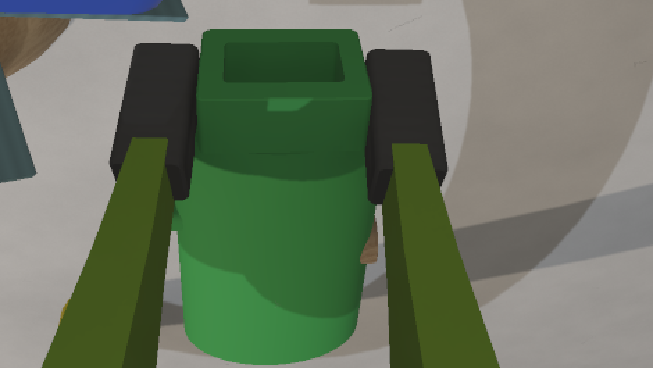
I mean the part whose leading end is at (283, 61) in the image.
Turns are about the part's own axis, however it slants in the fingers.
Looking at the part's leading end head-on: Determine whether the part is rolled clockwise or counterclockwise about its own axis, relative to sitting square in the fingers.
Counterclockwise

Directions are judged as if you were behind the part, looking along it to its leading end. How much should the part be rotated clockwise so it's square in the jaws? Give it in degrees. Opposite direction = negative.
-4
